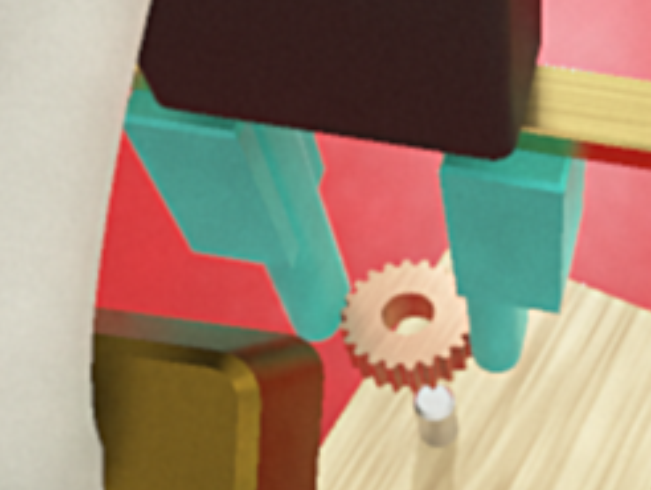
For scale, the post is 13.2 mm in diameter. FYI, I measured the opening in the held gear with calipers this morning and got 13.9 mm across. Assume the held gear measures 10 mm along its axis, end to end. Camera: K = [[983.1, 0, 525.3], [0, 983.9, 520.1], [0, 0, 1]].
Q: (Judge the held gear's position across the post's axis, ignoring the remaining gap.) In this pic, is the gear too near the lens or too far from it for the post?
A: Too near
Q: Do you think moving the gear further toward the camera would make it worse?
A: Yes
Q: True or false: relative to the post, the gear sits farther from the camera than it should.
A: False
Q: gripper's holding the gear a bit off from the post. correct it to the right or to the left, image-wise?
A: to the right
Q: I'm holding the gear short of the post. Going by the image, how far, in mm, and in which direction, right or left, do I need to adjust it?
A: 2 mm, right
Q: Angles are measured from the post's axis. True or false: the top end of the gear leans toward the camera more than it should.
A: False
